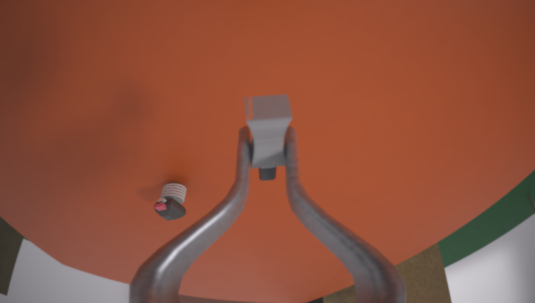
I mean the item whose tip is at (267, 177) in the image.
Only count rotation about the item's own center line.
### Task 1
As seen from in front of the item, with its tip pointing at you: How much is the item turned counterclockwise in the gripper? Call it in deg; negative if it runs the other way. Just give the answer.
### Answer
-6
